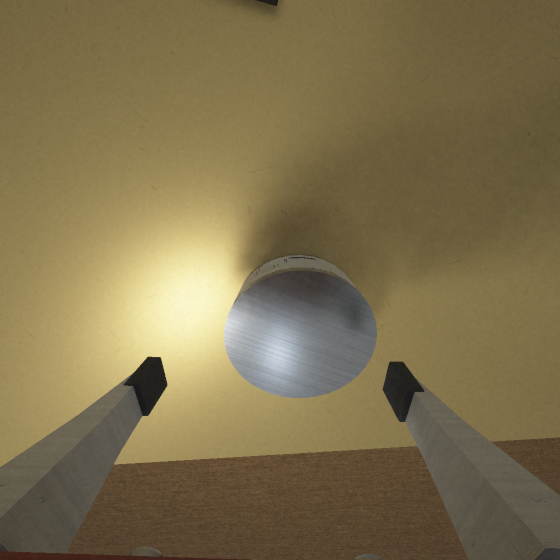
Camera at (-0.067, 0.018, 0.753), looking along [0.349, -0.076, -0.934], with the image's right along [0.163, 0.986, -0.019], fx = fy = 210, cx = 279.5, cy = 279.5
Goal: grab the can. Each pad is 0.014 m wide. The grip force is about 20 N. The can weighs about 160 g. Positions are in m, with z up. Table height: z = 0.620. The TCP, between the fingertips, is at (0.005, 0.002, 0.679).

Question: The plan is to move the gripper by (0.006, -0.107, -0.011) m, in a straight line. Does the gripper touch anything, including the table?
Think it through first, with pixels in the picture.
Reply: Path of the gripper's tip: (274, 373) to (87, 387)
Height above the table: 0.059 m to 0.047 m
Nothing is in the way.
Answer: No

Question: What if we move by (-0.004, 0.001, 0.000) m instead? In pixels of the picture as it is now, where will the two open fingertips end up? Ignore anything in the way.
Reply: (165, 364) and (388, 369)
